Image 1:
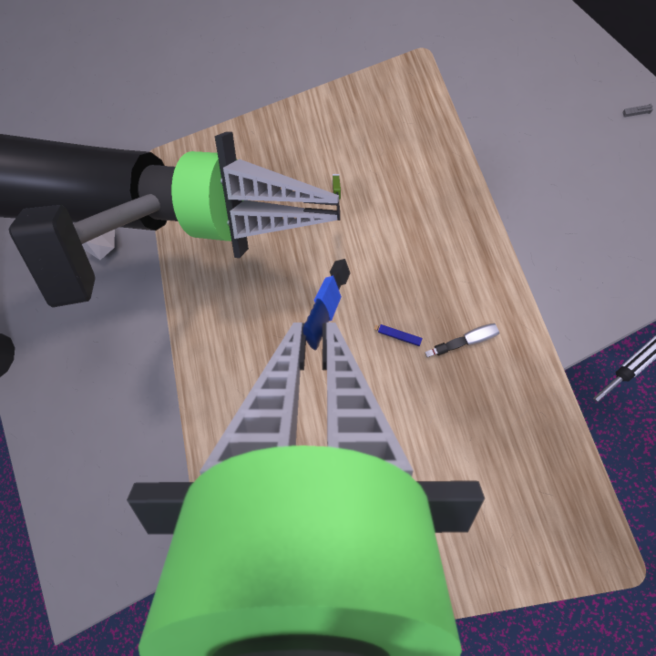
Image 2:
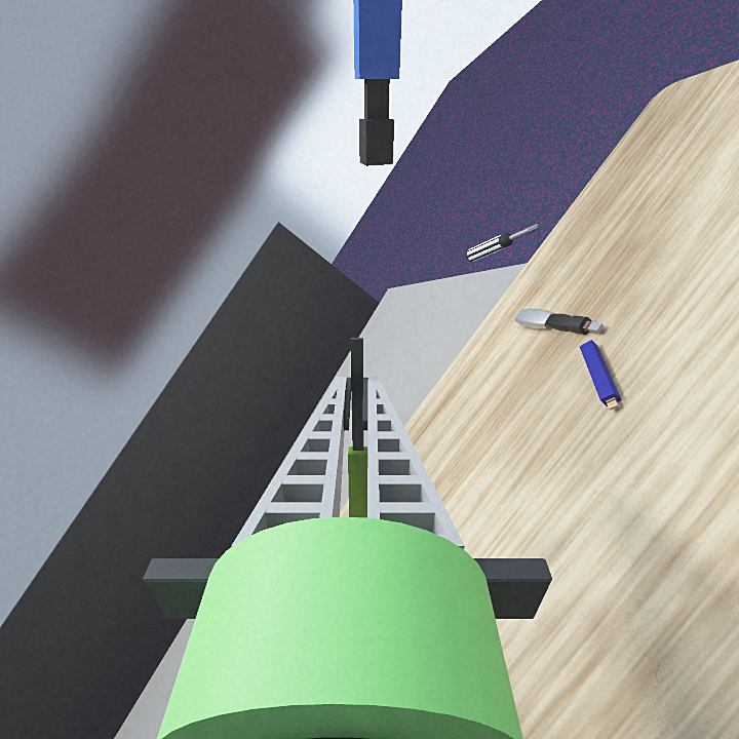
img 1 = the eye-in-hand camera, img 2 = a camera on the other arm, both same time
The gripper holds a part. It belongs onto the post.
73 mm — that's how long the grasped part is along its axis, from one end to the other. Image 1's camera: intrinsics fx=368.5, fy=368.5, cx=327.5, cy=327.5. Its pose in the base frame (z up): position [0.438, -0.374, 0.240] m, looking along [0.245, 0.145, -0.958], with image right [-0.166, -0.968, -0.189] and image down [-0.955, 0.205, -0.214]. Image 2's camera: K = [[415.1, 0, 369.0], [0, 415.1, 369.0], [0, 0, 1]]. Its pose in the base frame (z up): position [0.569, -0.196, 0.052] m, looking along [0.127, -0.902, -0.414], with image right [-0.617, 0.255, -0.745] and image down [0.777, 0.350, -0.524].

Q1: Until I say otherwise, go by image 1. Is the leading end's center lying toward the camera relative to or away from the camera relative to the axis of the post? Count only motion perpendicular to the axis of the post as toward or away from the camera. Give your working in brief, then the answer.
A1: Image 1: leading end at [342, 267], post at [338, 217]
Image 2: leading end at [376, 163], post at [356, 338]
Let g be the gap along the axis, d the offset away from image 1's camera, and s the offset to the right in image 1
s ≈ -0.3 mm
In image 1 it looks 29.9 mm out along the axis: 0.34 g + 0.94 d = 29.9
In image 2 it looks 63.0 mm out along the axis: 0.96 g + 0.02 d + 0.29 s = 63.0
Solving: g = 65.5 mm, d = 8.1 mm
So: away
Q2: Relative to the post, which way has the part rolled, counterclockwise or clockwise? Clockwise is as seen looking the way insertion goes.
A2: counterclockwise
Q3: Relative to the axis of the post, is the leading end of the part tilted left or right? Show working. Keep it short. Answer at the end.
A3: Leading end at [342, 267]
50 mm back along its center line: [322, 311]
If it were straight, that would be at [346, 312]
The difference has a component of 23.7 px left
At about 1.95 px/mm, that's 23.7 / 1.95 = 12.2 mm
Its rear end leans asin(12.2 / 50) = 14° that way, so its leading end points right
So: right
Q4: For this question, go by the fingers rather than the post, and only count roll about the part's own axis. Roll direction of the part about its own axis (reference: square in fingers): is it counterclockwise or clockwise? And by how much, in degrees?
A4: 21° counterclockwise
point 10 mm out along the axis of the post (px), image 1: [339, 221]
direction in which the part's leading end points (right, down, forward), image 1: [0.24, -0.58, 0.78]
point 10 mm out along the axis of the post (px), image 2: [356, 314]
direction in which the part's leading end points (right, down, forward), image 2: [0.00, 0.82, 0.58]
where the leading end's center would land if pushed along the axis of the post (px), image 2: [375, 338]
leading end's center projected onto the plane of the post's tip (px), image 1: [339, 226]
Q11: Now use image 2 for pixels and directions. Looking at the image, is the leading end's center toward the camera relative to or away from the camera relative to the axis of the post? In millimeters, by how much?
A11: 0.4 mm away
